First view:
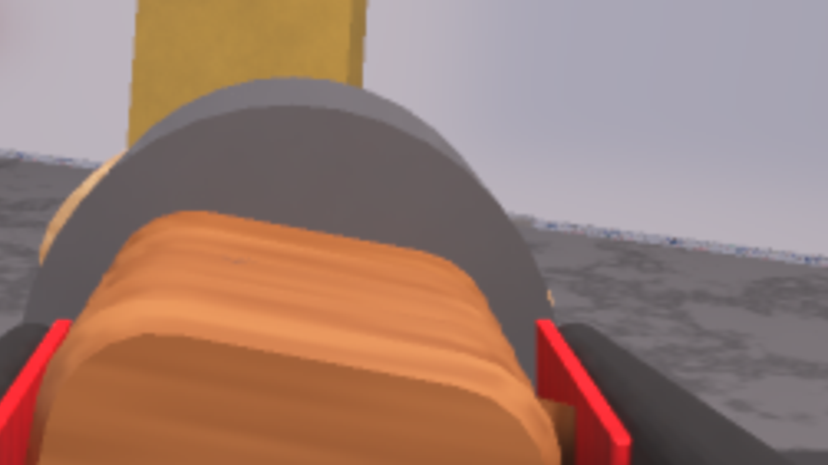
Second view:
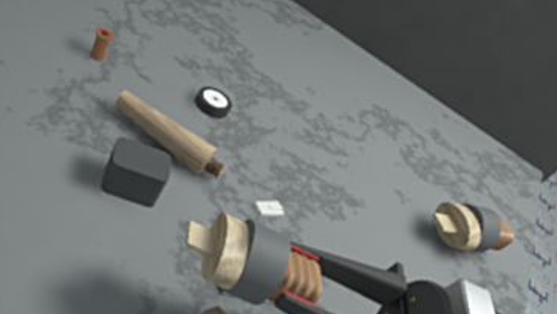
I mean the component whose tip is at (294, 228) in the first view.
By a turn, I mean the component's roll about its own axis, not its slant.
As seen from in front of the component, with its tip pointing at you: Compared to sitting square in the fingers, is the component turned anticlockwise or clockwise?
Anticlockwise
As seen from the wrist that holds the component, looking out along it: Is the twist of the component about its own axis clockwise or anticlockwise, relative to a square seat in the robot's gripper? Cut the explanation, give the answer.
Clockwise
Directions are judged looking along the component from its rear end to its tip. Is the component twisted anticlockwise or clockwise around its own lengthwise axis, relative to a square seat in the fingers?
Clockwise
